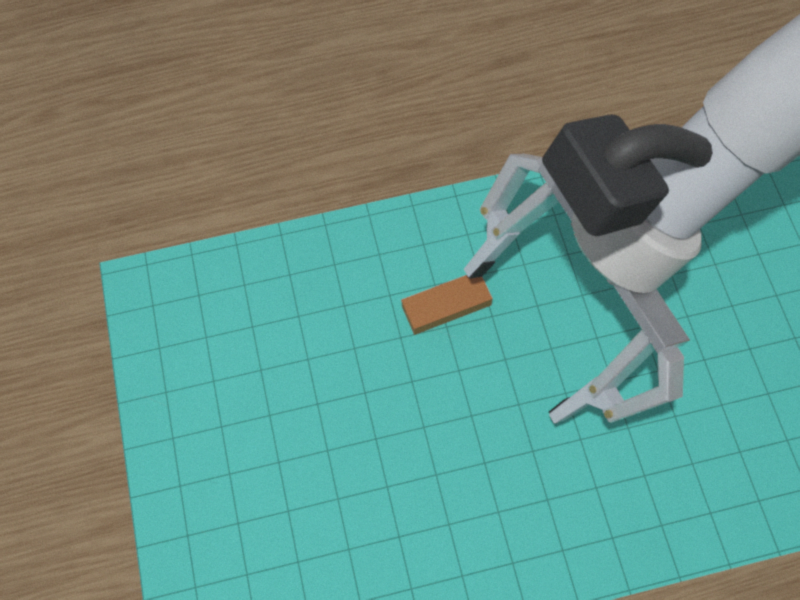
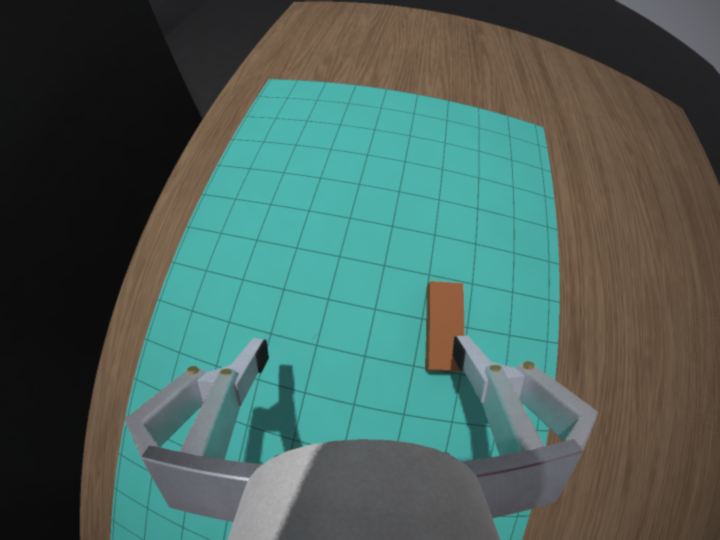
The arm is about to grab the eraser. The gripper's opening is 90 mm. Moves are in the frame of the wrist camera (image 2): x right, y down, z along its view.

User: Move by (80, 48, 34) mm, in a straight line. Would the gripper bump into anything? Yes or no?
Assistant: Yes

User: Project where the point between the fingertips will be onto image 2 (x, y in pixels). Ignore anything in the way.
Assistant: (486, 404)

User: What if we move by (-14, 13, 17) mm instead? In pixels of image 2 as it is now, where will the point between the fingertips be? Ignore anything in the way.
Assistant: (334, 364)

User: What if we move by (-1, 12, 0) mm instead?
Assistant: (358, 373)

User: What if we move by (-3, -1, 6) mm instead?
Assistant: (353, 345)
